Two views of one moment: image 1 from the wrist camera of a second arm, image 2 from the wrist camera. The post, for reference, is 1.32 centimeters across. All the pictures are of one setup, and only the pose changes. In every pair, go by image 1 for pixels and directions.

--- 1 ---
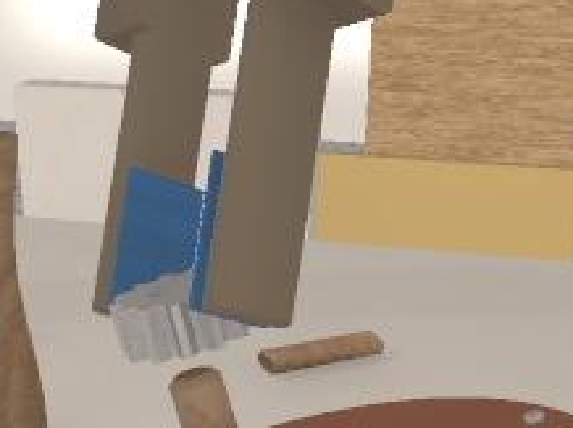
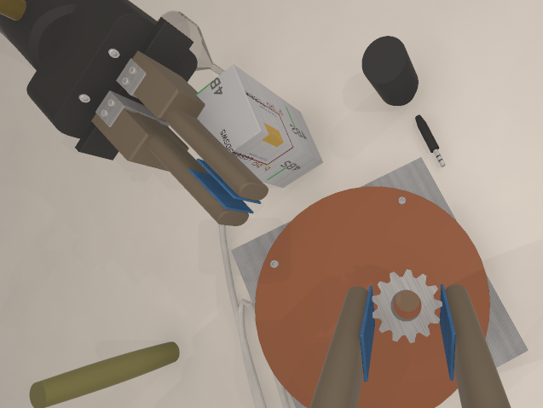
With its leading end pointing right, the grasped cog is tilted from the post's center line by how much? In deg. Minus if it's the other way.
-2
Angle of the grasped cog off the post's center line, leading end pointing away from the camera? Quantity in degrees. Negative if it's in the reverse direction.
3
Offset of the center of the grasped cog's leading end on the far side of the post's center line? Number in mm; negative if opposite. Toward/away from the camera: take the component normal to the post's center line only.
1.3
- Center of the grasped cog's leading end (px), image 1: (190, 337)
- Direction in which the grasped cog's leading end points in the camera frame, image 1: [0.22, 0.91, 0.35]

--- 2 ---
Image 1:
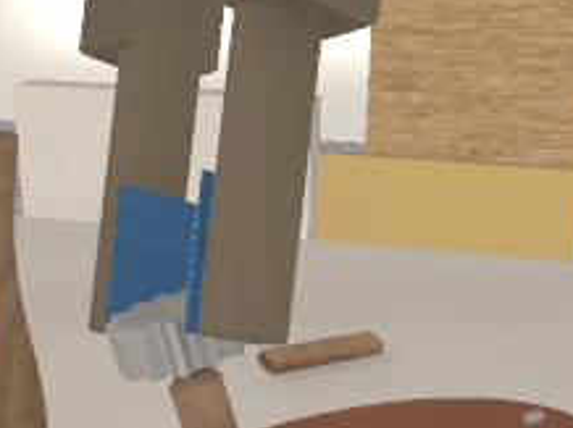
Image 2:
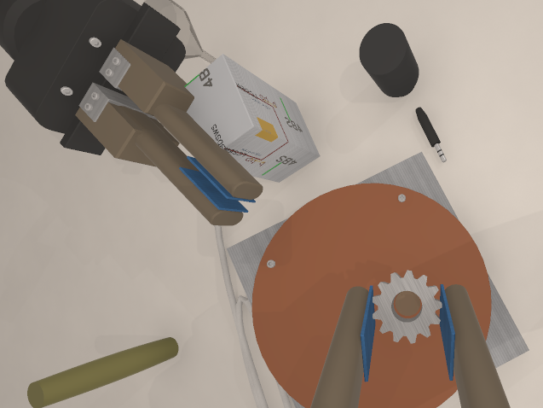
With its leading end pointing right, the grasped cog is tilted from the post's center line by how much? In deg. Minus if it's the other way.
-1
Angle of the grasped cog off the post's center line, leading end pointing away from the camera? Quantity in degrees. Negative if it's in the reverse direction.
2
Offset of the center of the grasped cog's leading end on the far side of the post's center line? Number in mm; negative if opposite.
-0.1
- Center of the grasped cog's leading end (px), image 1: (187, 356)
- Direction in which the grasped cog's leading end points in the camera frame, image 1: [0.23, 0.92, 0.33]

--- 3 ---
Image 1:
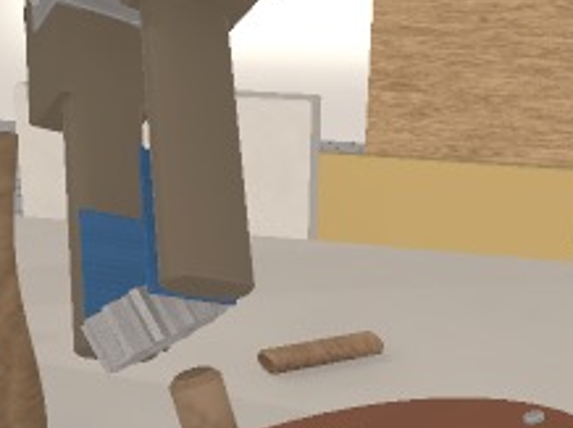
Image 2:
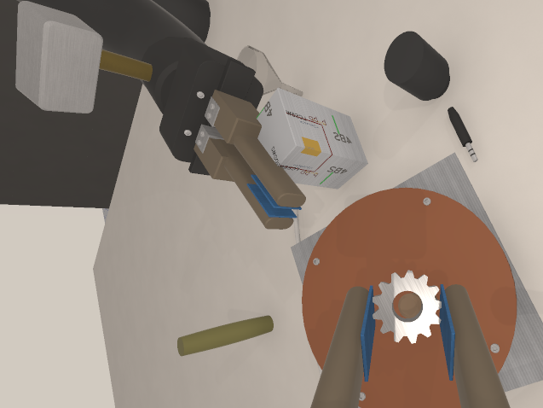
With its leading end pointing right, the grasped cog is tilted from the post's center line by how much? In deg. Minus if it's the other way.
12
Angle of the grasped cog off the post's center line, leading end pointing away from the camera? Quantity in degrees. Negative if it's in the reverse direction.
-17
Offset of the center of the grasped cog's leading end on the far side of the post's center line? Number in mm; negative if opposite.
1.0
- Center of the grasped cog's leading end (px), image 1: (168, 341)
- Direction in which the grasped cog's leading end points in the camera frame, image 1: [0.48, 0.88, 0.03]

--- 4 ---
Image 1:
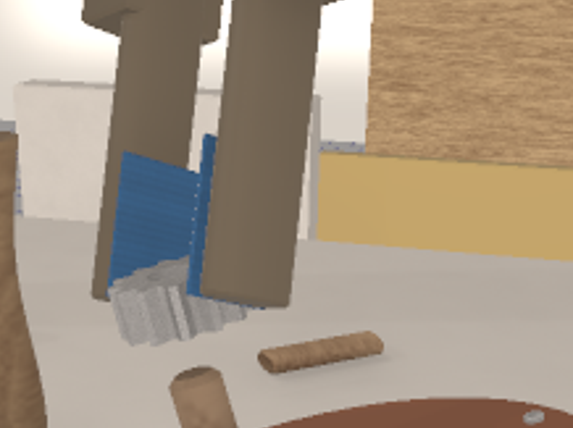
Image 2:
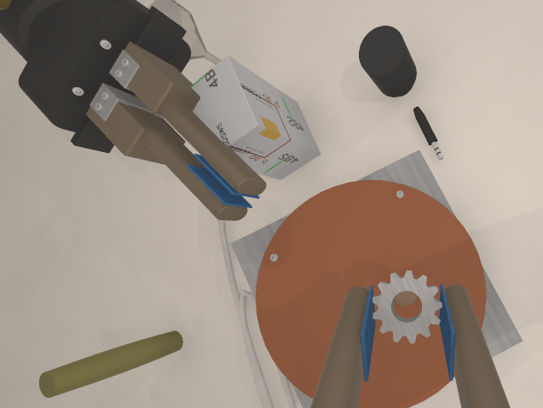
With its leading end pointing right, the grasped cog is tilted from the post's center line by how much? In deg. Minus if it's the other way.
-2
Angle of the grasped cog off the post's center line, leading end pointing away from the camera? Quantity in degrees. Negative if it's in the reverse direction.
2
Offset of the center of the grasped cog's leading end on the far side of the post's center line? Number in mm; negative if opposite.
3.5
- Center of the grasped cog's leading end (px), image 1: (189, 321)
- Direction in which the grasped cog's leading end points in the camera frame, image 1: [0.22, 0.92, 0.34]

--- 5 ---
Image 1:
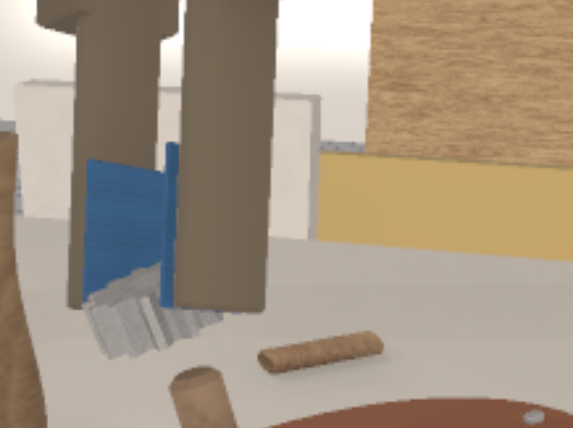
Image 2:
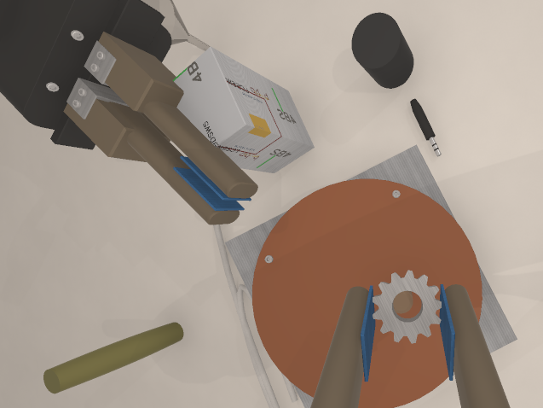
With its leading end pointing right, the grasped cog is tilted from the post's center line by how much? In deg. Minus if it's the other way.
4
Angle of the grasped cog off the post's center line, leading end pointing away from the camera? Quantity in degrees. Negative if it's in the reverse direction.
3
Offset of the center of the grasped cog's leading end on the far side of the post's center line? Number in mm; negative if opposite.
2.3
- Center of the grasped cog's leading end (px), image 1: (167, 328)
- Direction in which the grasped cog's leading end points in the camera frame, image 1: [0.32, 0.88, 0.35]
